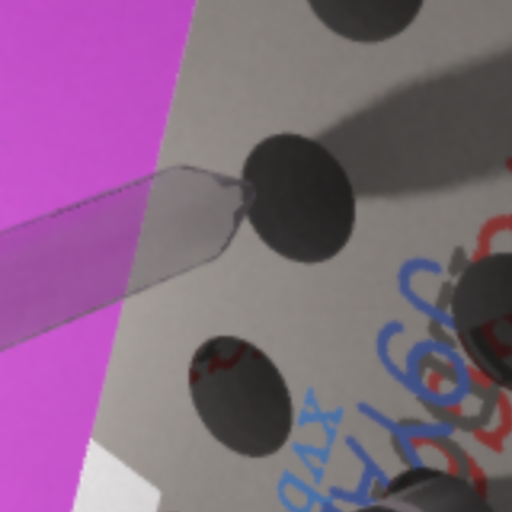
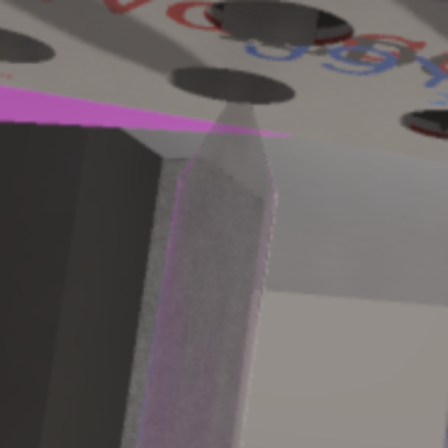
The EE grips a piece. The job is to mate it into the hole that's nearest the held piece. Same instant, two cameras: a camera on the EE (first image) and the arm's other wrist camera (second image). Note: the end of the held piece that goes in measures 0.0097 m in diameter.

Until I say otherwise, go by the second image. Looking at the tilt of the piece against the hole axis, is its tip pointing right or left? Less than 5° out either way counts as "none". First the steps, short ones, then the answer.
Tip at (240, 104)
30 mm back along its center line: (196, 400)
If it were straight, that would be at (198, 404)
The difference has a component of 3.4 px left
At about 10.47 px/mm, that's 3.4 / 10.47 = 0.3 mm
Its back end leans asin(0.3 / 30) = 1° that way, so its tip points right
Answer: none
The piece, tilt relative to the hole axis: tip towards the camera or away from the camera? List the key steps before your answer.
If it were straight, the piece would be seen about 76° from end-on
It's seen about 70° from end-on
Its back end leans 76 - 70 = 6° towards the camera, so its tip points away from the camera
Answer: away
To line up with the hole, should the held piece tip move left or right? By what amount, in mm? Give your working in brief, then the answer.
Tip at (240, 104), hole at (230, 86)
Gap along the axis ≈ 0.3 mm
Pushed straight in, it lands at (240, 101)
Its miss has a component of 12.3 px right
Scale that way ≈ 10.24 px/mm
Offset = 12.3 / 10.24 = 1.2 mm
Answer: 1.2 mm left
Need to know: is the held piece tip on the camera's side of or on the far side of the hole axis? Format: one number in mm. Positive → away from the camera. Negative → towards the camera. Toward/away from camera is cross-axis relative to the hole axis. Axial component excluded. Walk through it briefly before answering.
The second image: tip at (240, 104), hole at (230, 86)
The first image: tip at (244, 191), hole at (296, 198)
Let g be the gap along the axis, d the offset away from the second image's camera, and s the offset to the right in the second image
s ≈ 1.2 mm
In the second image it looks 1.6 mm out along the axis: 0.97 g + 0.25 d = 1.6
In the first image it looks -2.2 mm across the axis (down is positive): -0.57 d + 0.82 s = -2.2
Solving: g = 0.2 mm, d = 5.6 mm
Answer: 5.6
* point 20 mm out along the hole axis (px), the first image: (144, 248)
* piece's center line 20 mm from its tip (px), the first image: (112, 245)
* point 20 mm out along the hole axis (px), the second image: (201, 290)
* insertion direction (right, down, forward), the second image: [0.14, -0.98, 0.17]
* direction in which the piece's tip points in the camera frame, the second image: [0.14, -0.95, 0.27]
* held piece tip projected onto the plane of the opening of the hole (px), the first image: (246, 191)
